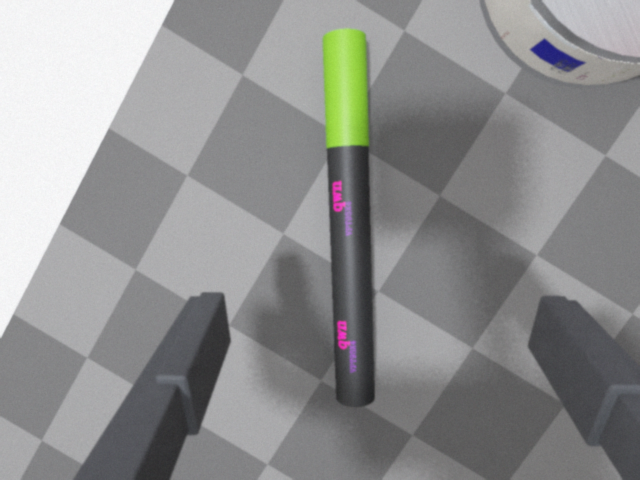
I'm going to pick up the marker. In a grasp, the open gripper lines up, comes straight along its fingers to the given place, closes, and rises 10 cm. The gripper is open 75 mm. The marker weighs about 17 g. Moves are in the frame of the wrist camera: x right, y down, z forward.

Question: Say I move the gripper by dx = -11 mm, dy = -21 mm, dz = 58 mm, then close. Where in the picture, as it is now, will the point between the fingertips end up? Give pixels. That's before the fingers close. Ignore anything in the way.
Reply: (327, 237)

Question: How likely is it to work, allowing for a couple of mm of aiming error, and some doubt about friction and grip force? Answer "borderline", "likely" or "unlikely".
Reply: likely

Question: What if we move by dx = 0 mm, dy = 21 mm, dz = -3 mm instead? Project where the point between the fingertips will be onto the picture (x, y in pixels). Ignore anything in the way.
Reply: (380, 409)

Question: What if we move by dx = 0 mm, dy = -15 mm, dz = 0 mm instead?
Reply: (378, 259)
